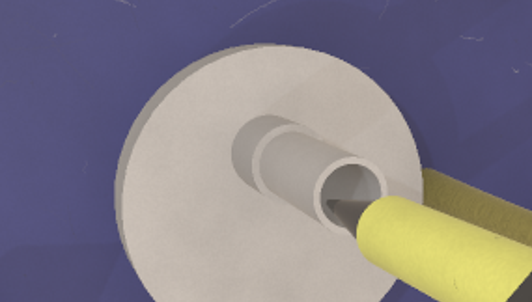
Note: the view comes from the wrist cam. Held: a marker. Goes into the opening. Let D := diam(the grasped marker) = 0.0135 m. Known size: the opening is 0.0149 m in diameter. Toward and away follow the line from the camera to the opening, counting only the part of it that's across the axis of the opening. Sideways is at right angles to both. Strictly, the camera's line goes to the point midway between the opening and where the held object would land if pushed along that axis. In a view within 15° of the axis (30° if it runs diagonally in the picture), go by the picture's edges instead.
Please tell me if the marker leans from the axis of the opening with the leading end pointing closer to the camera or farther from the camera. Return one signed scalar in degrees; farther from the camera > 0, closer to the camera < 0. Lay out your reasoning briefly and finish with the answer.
Leading end at [328, 202]
50 mm back along its center line: [437, 254]
If it were straight, that would be at [427, 259]
The difference has a component of 5.7 px farther from the camera
At about 5.23 px/mm, that's 5.7 / 5.23 = 1.1 mm
Its back end leans asin(1.1 / 50) = 1° that way, so its leading end points closer to the camera
Answer: -1
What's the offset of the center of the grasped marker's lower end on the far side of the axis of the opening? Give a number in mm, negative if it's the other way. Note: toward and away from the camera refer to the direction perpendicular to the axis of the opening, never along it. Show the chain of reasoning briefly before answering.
Leading end at [328, 202], opening at [351, 196]
Gap along the axis ≈ 12.3 mm
Pushed straight in, it lands at [310, 192]
Its miss has a component of 37.2 px closer to the camera
Scale that way ≈ 4.11 px/mm
Offset = 37.2 / 4.11 = 9.1 mm
Answer: -9.1
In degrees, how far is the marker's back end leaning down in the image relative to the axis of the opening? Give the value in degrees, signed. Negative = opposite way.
-2
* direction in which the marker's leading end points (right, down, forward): [-0.41, -0.22, 0.89]
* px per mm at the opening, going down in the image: 4.4
